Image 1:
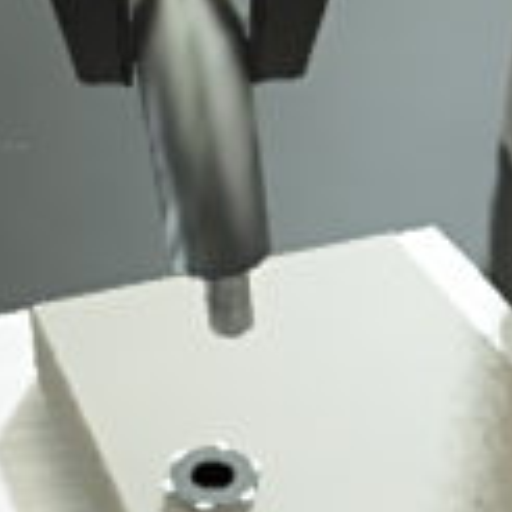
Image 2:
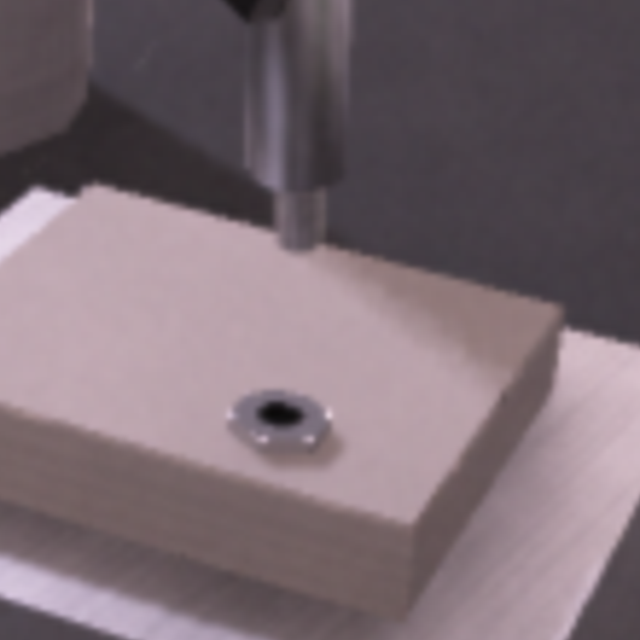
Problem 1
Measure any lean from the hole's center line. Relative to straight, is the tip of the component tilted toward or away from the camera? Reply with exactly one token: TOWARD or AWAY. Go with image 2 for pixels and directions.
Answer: AWAY

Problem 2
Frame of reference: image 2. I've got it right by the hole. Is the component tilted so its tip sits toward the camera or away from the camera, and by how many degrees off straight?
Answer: Tip away from the camera, 6.1°

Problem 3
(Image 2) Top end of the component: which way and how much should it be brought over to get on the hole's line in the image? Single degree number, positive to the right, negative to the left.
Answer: 4.8°

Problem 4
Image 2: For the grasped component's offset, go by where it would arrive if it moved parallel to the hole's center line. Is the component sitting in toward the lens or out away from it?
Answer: out
